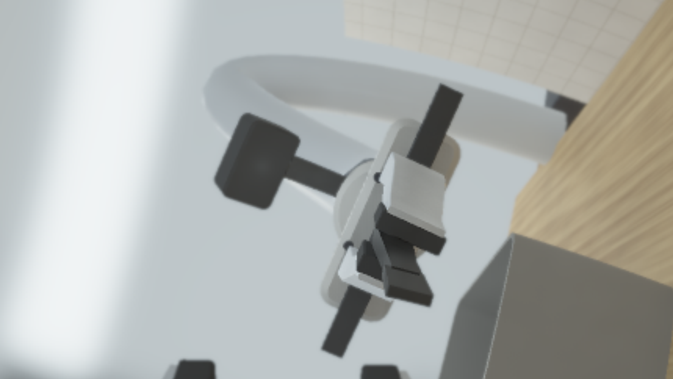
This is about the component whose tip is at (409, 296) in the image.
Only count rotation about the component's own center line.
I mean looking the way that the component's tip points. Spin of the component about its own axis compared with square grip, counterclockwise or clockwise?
Clockwise

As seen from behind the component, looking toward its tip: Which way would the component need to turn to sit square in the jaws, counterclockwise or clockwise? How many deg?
Counterclockwise, 10°

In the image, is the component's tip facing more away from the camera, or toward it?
Toward

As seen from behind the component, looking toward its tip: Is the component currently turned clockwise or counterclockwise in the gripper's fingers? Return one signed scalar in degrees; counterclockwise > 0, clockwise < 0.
-10
